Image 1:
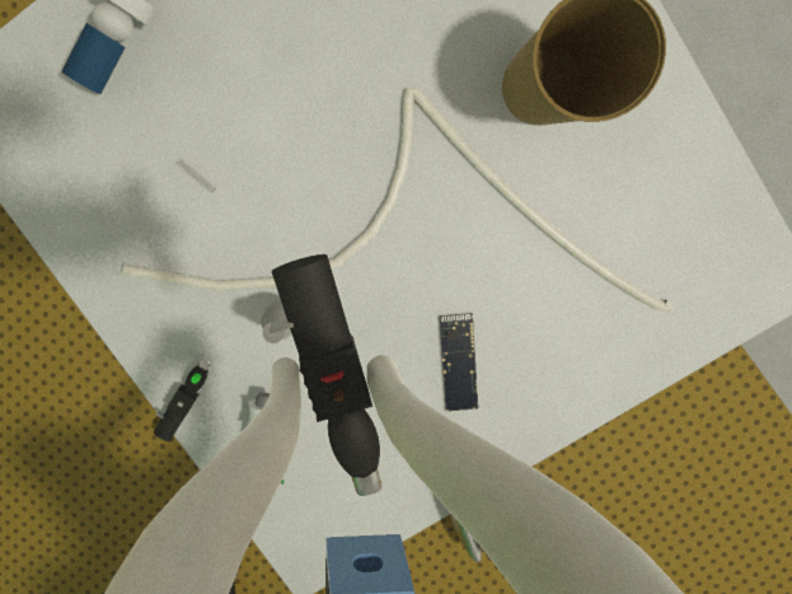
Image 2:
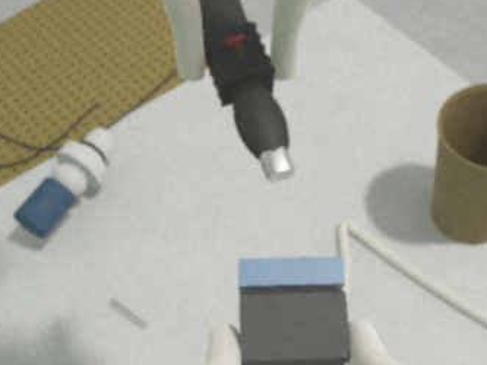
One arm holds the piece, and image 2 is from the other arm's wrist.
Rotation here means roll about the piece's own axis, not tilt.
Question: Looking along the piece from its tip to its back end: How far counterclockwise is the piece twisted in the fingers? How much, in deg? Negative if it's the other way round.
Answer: 1
